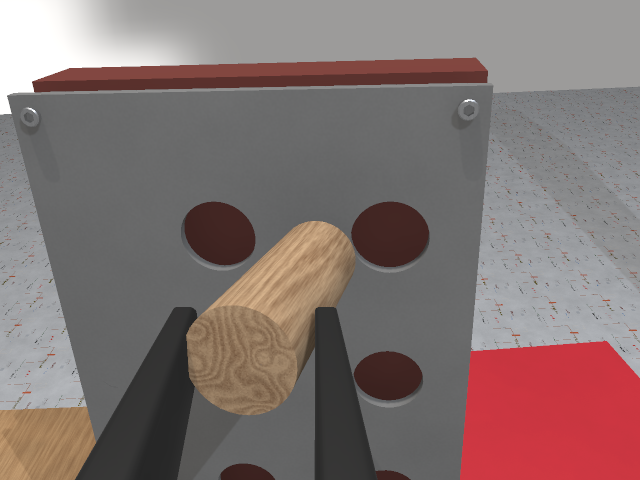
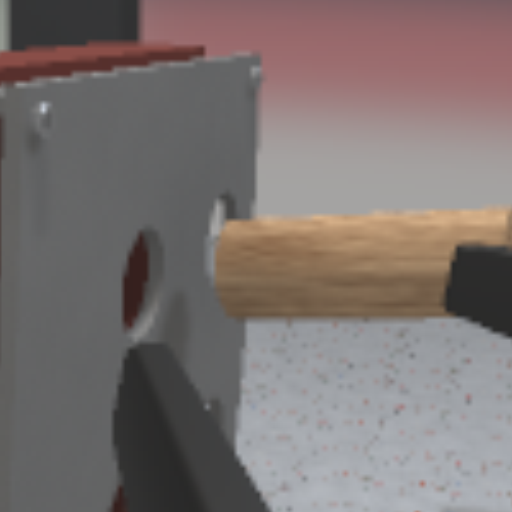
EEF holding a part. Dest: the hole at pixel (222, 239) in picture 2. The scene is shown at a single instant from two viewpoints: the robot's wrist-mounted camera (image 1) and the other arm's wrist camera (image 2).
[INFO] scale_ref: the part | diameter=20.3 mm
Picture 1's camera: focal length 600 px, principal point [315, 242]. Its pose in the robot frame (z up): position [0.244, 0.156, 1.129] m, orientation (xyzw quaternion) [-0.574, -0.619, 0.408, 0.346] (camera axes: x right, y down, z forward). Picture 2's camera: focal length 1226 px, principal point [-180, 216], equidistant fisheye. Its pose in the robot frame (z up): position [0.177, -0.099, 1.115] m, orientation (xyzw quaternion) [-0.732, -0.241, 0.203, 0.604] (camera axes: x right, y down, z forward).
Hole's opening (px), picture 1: [389, 238]
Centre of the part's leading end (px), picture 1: [317, 258]
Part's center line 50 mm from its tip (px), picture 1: [256, 338]
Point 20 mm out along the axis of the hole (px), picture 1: [390, 273]
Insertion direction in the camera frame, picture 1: [0.10, -0.43, 0.90]
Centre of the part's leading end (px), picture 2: [235, 269]
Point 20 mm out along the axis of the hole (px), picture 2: [308, 250]
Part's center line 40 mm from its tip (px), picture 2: [420, 265]
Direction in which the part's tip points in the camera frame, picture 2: [-0.71, 0.04, 0.70]
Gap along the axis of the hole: 9 mm
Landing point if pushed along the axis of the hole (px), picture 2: [194, 263]
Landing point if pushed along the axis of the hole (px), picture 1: [320, 243]
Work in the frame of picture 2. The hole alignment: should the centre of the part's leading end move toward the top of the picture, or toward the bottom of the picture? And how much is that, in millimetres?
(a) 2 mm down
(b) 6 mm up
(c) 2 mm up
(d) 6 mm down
b
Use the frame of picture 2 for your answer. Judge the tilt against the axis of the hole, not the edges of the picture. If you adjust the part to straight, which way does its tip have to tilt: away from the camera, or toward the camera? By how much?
Toward the camera, 9 degrees
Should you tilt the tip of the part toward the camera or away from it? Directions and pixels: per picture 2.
toward
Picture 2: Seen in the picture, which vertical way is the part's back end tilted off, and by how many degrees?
Up, 8°
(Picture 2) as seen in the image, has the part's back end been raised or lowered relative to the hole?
it's been raised.
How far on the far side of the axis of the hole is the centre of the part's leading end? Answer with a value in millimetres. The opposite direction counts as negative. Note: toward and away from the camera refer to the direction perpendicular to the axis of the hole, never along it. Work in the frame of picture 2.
-18
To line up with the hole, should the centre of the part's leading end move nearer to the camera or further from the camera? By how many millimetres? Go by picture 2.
Further, 18 mm
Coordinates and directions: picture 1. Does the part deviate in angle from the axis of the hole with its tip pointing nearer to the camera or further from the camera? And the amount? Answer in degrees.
Further, 9 degrees
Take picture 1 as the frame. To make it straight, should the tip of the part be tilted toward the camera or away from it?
The tip should be tilted 9° toward the camera.
